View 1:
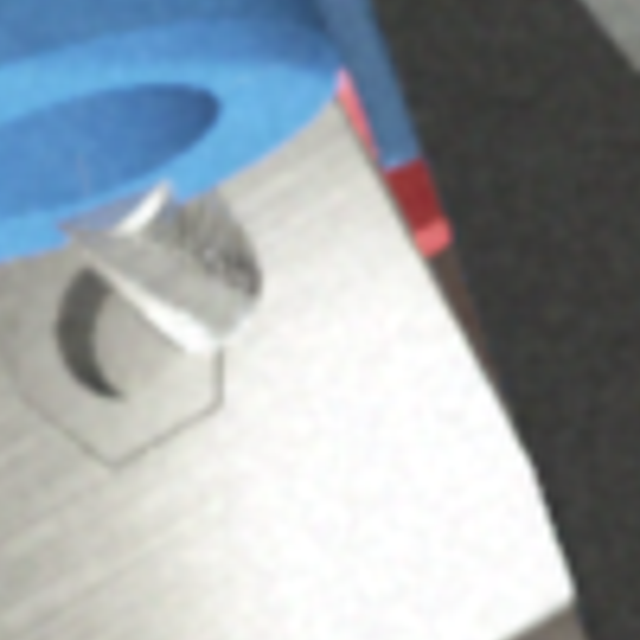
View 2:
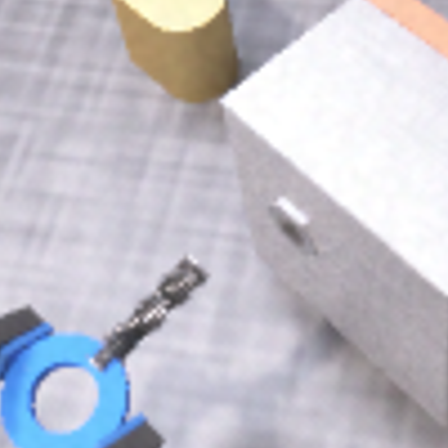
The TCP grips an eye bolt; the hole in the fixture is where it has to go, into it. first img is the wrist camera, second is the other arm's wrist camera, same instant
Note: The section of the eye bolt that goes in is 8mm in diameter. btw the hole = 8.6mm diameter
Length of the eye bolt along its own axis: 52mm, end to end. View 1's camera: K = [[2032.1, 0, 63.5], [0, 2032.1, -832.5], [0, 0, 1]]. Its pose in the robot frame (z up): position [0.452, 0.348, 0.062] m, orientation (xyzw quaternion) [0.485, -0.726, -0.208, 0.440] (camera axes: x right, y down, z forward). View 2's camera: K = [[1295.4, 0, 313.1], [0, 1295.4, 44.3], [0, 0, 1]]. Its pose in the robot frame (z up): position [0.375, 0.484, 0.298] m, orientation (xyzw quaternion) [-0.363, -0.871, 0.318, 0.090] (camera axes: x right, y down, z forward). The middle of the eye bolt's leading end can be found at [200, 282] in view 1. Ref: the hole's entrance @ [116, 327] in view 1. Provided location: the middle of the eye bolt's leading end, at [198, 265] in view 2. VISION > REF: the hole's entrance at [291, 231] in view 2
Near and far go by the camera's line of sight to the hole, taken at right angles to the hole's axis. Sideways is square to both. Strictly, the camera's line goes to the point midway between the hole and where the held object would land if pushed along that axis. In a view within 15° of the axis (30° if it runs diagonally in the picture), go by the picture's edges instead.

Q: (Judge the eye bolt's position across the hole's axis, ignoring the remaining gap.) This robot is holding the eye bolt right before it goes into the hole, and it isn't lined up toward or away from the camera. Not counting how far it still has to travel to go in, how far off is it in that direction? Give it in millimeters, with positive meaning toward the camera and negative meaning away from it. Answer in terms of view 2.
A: -1.6 mm

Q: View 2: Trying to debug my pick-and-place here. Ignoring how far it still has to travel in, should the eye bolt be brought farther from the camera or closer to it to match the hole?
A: Closer

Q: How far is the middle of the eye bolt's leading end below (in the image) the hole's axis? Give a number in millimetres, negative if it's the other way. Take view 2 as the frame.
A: -7.6

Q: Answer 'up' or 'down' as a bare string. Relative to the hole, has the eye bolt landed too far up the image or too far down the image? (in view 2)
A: up

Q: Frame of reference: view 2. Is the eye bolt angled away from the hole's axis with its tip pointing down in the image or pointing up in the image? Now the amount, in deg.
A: 5° up

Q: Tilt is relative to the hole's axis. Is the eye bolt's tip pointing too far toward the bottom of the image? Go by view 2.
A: No

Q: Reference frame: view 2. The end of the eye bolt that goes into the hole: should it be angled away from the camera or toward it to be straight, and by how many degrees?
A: Away from the camera, 8°

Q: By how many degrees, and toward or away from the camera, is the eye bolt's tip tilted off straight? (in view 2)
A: 8 degrees, toward the camera.

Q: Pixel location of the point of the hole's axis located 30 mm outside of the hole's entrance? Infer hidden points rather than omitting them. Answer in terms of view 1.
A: [53, 304]

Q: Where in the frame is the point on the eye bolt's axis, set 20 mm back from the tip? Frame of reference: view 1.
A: [136, 201]

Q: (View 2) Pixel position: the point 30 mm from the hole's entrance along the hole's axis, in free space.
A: [188, 320]

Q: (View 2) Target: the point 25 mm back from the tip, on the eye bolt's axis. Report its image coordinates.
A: [114, 350]

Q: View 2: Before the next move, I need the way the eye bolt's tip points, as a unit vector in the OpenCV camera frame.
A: [0.69, -0.67, 0.26]

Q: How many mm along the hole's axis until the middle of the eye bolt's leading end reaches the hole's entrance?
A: 20.5 mm

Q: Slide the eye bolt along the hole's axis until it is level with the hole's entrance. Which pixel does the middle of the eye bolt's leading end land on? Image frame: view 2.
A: [267, 206]

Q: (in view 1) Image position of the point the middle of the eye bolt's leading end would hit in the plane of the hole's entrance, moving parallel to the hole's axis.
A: [225, 300]

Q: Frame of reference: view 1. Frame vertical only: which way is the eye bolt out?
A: Toward the top
